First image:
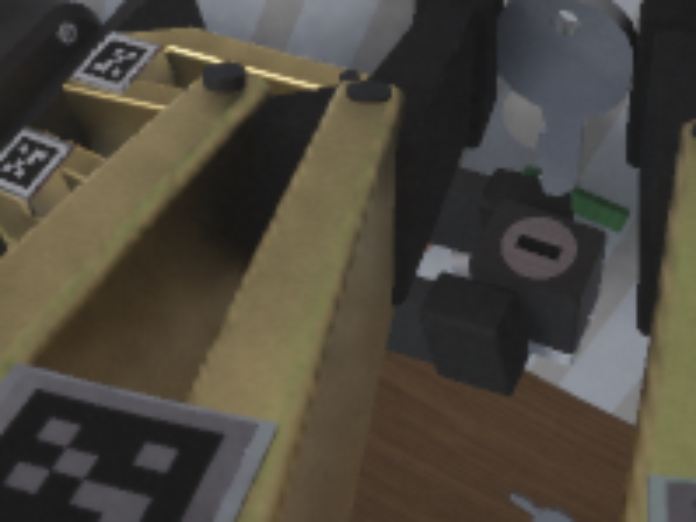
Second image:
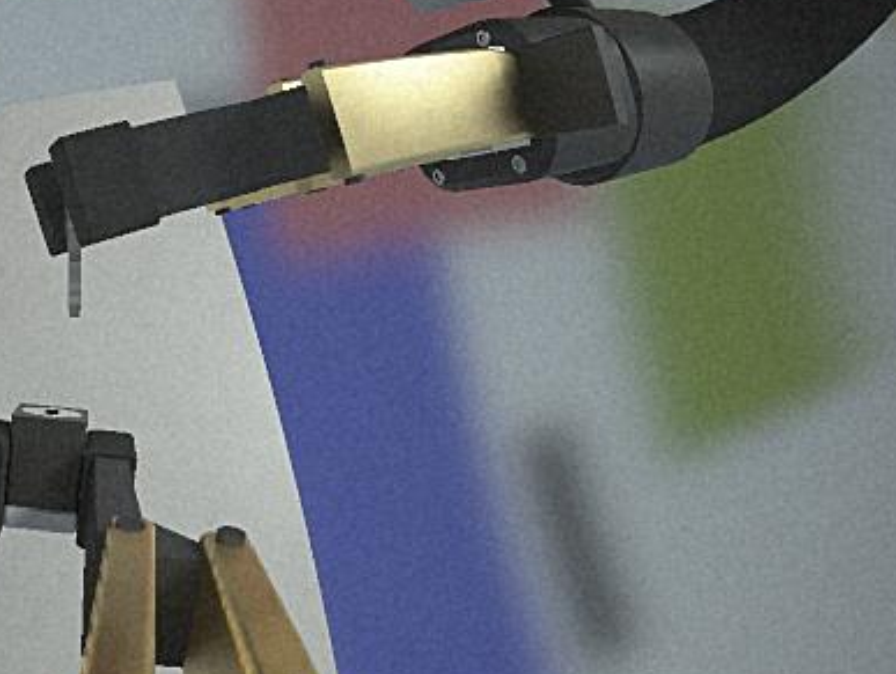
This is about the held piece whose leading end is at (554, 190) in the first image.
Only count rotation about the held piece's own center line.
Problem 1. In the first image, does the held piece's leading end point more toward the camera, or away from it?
Away
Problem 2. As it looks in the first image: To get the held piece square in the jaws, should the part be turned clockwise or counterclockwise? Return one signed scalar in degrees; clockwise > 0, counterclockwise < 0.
-11
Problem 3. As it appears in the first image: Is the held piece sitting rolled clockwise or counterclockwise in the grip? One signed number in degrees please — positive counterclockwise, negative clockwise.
-11
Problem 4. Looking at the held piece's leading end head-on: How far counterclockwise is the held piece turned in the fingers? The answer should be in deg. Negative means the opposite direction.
11
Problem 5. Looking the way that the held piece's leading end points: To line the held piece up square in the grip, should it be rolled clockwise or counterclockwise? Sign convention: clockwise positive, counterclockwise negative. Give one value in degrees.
-11
